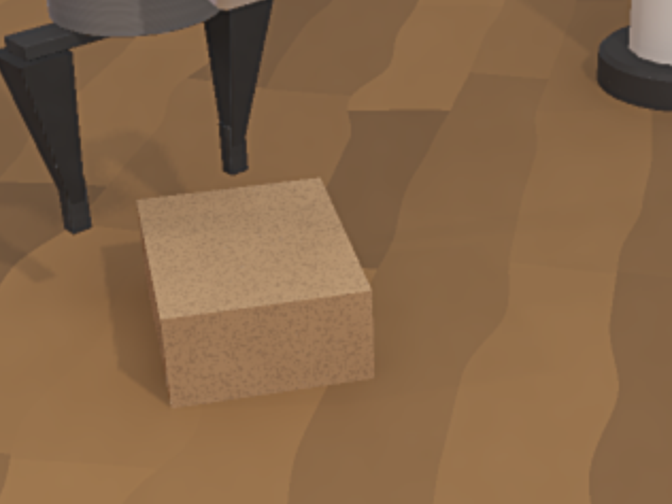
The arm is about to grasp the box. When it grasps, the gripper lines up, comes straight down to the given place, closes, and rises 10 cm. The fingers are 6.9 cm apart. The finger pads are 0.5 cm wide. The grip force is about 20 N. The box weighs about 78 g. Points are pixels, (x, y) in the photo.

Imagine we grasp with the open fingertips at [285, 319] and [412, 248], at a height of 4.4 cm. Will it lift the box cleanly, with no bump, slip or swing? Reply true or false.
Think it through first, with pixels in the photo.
Way in: clear.
Between the pads: nothing. They close 0.4 cm short of it.
Answer: false
